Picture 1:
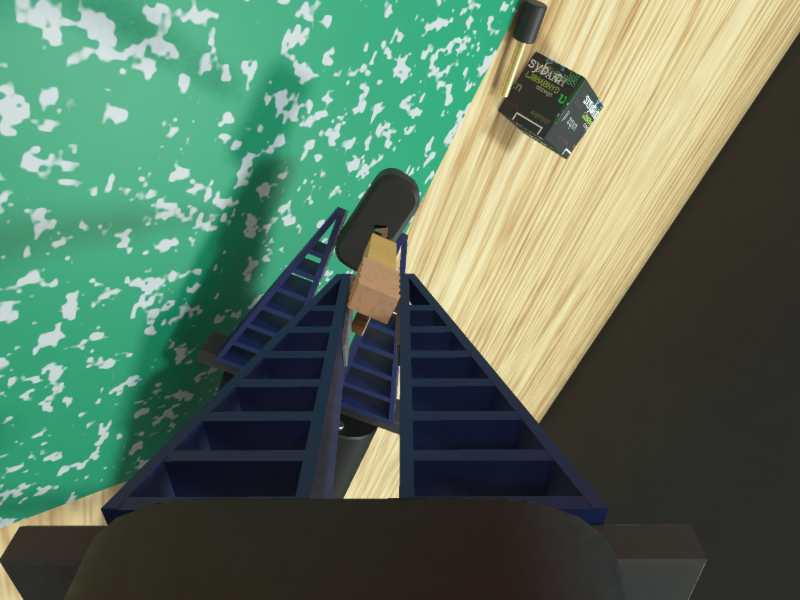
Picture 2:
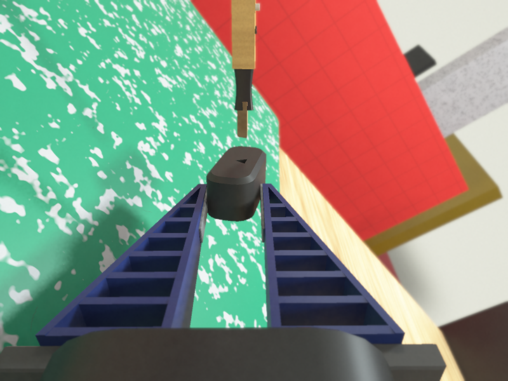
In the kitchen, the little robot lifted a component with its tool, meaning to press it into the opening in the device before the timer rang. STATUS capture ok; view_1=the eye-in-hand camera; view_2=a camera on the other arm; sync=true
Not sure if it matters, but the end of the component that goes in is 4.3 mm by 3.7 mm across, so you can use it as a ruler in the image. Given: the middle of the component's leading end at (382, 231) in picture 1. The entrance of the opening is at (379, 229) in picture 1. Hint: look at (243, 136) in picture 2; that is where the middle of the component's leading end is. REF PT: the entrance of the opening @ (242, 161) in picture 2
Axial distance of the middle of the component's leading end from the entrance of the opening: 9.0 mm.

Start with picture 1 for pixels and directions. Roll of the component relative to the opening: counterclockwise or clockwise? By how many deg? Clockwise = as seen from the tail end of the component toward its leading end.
Counterclockwise, 10°
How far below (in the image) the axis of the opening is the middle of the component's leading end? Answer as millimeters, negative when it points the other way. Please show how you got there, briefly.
Leading end at (382, 231), opening at (379, 229)
Gap along the axis ≈ 9.0 mm
Pushed straight in, it lands at (382, 225)
Its miss has a component of 3.8 px up in the image
Scale that way ≈ 2.81 px/mm
Offset = 3.8 / 2.81 = 1.4 mm
=> -1.4
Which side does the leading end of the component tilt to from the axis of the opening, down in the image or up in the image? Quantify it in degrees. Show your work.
Leading end at (382, 231)
50 mm back along its center line: (377, 269)
If it were straight, that would be at (376, 279)
The difference has a component of 9.4 px up in the image
At about 3.72 px/mm, that's 9.4 / 3.72 = 2.5 mm
Its tail end leans asin(2.5 / 50) = 3° that way, so its leading end points down in the image
=> Down, 3°
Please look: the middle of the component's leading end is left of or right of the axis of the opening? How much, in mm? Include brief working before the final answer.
Leading end at (382, 231), opening at (379, 229)
Gap along the axis ≈ 9.0 mm
Pushed straight in, it lands at (382, 225)
Its miss has a component of 3.0 px right
Scale that way ≈ 2.87 px/mm
Offset = 3.0 / 2.87 = 1.0 mm
=> Right, 1.0 mm
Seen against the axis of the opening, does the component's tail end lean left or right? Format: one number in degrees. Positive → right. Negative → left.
0
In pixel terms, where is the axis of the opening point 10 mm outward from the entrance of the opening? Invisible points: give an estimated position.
(378, 236)
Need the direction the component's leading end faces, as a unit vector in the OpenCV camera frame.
[0.00, -0.30, 0.95]
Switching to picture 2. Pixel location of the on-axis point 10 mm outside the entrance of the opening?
(242, 135)
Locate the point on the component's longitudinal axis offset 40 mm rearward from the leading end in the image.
(243, 19)
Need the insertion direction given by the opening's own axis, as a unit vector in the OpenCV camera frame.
[-0.02, 0.91, 0.42]
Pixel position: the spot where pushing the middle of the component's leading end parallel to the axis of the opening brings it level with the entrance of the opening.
(243, 159)
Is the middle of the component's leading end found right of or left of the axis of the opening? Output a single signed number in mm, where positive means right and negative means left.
0.5
